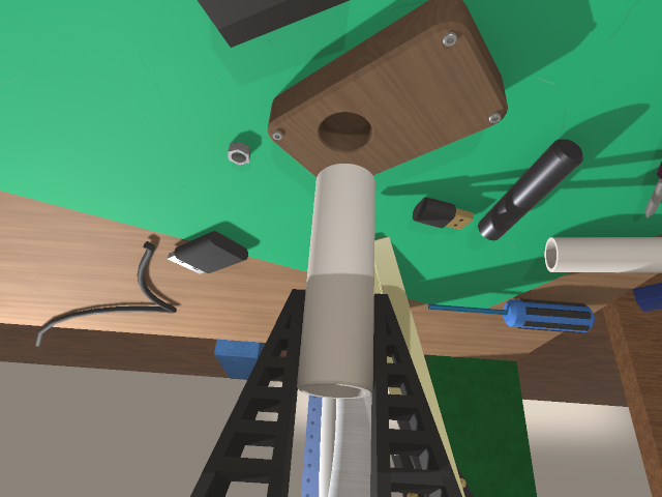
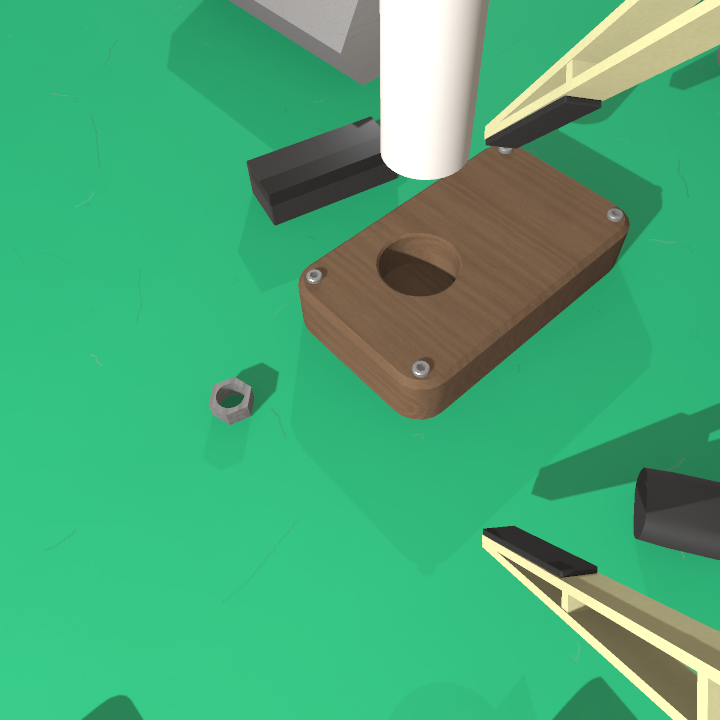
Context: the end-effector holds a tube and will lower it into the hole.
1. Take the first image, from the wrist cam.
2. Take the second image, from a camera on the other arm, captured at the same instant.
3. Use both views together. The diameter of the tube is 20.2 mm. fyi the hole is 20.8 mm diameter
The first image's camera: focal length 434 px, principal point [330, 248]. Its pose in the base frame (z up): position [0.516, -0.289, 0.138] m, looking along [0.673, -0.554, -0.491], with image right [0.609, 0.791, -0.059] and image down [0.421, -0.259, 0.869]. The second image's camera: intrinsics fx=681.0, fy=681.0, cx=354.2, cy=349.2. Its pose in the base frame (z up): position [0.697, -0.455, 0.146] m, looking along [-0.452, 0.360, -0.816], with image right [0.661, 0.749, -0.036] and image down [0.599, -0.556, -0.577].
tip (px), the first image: [345, 183]
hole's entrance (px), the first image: [345, 133]
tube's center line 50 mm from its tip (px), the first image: [338, 322]
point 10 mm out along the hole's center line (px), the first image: [344, 152]
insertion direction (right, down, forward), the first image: [0.06, -0.87, 0.49]
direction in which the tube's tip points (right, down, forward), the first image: [0.06, -0.87, 0.49]
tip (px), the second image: [425, 150]
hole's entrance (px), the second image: [419, 263]
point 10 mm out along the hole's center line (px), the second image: [420, 235]
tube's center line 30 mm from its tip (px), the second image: [432, 22]
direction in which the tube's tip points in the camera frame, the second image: [0.04, 0.58, 0.82]
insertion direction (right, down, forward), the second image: [0.04, 0.58, 0.82]
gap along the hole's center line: 3.0 cm
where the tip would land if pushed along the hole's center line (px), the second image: [419, 242]
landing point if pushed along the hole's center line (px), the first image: [349, 119]
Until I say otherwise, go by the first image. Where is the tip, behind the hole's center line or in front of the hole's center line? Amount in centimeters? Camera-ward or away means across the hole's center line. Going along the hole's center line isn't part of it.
in front, 0.7 cm
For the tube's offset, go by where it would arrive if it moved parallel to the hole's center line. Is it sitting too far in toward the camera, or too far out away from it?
Too far in toward the camera
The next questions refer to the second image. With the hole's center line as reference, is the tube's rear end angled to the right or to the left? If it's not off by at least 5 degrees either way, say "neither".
neither
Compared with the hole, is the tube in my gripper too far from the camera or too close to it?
It's too far from the camera.
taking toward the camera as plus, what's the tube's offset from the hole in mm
-7 mm
